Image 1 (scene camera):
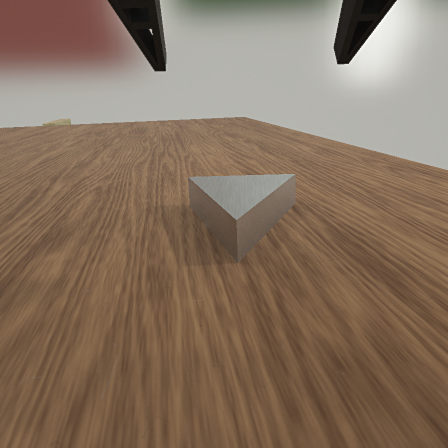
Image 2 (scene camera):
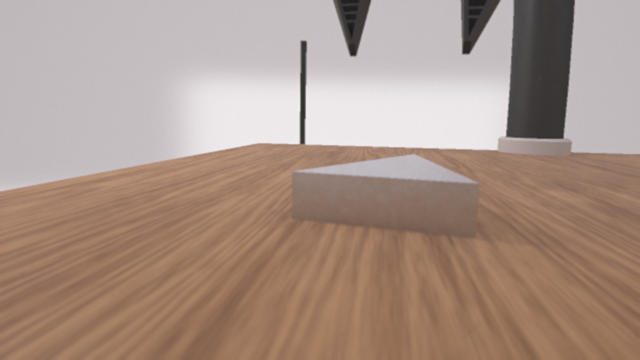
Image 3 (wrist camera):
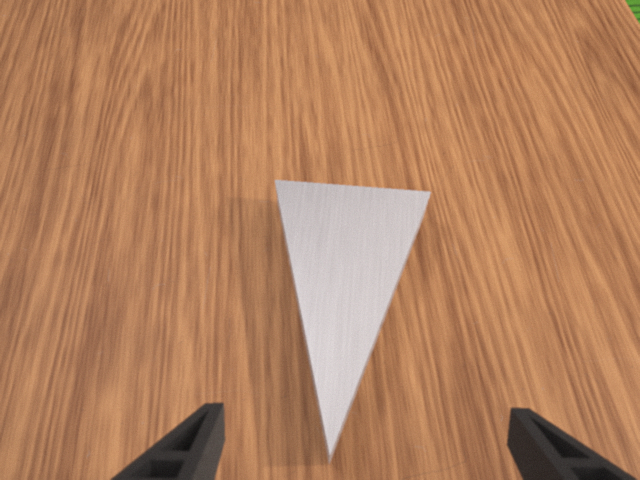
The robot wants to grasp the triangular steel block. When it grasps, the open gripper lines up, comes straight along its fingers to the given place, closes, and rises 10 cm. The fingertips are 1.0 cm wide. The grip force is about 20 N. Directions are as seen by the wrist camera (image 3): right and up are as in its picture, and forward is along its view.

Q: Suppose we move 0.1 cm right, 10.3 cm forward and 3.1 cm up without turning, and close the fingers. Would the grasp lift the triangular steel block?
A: Yes

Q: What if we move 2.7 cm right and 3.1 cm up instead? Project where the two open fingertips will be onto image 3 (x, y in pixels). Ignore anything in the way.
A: [344, 288] and [628, 292]

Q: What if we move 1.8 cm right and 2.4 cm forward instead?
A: [306, 391] and [543, 395]
